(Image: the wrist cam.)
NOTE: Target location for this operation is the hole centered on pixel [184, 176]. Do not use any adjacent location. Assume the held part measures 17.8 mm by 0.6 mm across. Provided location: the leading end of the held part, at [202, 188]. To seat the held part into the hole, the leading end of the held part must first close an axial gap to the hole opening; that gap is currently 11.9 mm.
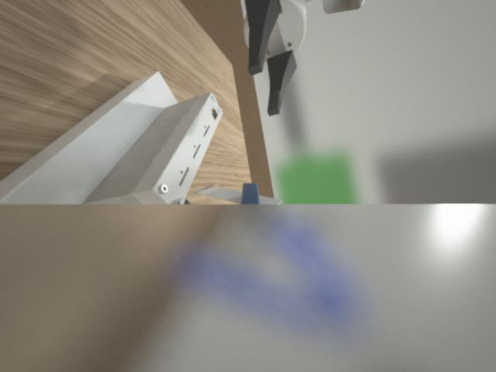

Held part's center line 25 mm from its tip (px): [230, 195]
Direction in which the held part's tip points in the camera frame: [-0.84, -0.15, 0.52]
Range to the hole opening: 16.2 cm
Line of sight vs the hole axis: 54°
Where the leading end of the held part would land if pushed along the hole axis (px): [188, 191]
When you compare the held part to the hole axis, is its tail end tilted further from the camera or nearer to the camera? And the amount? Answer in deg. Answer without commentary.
14° nearer
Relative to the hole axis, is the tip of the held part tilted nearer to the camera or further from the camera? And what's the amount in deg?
14° further
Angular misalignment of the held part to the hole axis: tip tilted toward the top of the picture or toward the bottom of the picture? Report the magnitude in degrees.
17° up
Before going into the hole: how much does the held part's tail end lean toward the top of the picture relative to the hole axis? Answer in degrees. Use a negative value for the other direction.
-17
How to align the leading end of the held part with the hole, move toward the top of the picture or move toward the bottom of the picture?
Up
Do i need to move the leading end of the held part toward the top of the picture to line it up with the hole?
Yes
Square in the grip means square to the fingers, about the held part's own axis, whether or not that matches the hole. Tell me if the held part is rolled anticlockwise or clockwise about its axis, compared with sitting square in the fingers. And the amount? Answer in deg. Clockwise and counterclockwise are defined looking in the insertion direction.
0°
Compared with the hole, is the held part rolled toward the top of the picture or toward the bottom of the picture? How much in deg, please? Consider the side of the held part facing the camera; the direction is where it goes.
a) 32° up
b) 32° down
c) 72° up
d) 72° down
a
